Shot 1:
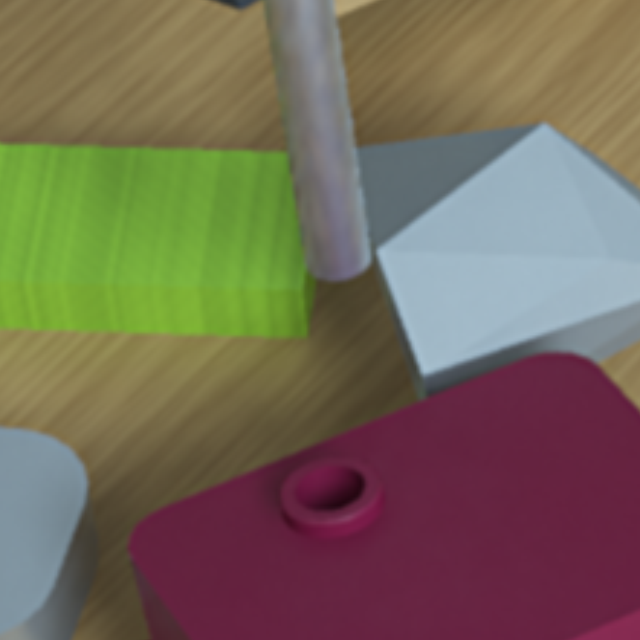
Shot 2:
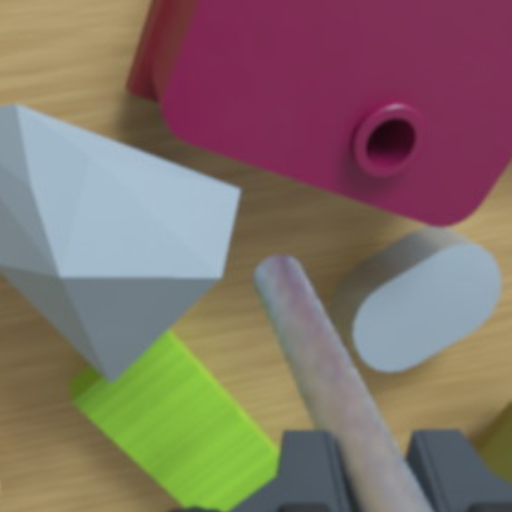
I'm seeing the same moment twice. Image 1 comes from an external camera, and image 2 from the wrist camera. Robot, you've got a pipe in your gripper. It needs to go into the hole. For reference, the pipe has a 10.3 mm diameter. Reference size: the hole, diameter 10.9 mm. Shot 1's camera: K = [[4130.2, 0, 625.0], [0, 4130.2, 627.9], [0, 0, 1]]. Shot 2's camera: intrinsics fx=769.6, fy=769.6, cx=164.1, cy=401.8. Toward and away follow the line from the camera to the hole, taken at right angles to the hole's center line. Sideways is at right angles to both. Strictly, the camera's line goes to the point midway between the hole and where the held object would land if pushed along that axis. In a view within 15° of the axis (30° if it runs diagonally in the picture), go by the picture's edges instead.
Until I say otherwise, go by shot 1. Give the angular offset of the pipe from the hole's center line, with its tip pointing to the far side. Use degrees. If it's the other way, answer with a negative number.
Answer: 2
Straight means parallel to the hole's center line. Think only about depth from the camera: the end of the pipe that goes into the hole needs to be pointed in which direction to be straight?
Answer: Toward the camera
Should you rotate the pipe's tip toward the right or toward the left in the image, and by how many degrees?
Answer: Toward the right, 2°
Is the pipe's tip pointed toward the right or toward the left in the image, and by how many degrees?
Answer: Toward the left, 2°
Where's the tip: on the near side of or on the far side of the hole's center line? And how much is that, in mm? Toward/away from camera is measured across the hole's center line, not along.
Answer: Far side, 33 mm
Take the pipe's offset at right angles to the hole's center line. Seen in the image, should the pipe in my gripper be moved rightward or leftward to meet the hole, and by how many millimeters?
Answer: Leftward, 8 mm
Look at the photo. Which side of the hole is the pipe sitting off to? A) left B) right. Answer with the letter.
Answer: B
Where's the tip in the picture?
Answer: (338, 259)
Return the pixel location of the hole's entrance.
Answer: (330, 488)
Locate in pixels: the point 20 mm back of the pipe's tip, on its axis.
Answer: (322, 155)
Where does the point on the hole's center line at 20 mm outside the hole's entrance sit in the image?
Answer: (308, 384)
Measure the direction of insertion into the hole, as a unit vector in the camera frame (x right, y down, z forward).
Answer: [0.11, 0.75, 0.66]
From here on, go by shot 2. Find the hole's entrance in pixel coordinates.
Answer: (390, 143)
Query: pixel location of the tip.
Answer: (277, 277)
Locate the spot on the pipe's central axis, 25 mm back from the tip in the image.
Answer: (308, 342)
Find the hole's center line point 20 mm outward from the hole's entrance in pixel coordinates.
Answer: (425, 184)
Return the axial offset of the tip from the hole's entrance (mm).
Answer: 18 mm
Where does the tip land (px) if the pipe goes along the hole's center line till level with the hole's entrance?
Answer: (259, 234)
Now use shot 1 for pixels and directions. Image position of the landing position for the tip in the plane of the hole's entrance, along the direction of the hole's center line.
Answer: (356, 352)
